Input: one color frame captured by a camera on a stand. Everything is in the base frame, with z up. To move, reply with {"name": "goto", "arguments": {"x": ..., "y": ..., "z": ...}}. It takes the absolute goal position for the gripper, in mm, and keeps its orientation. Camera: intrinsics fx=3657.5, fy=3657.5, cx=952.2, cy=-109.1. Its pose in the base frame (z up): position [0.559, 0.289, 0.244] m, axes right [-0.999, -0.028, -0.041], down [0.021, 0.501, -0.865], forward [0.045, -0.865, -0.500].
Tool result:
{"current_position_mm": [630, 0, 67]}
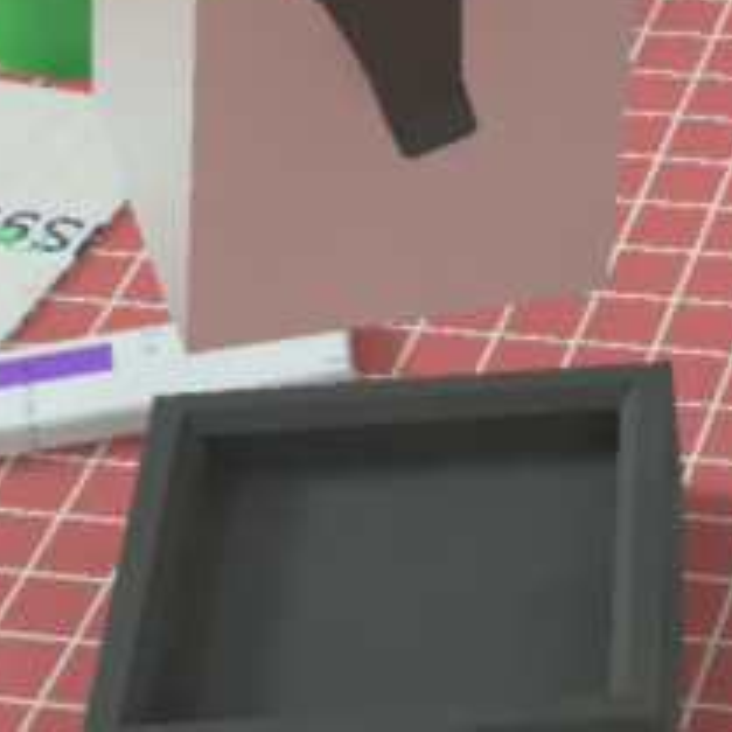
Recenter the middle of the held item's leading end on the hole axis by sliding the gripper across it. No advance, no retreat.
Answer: {"name": "goto", "arguments": {"x": 630, "y": 3, "z": 67}}
